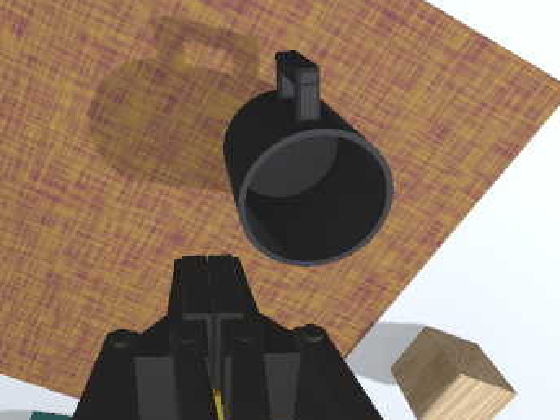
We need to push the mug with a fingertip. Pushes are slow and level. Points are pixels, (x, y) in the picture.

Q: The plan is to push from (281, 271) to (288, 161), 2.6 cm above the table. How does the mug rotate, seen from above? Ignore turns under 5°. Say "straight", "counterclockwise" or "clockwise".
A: straight
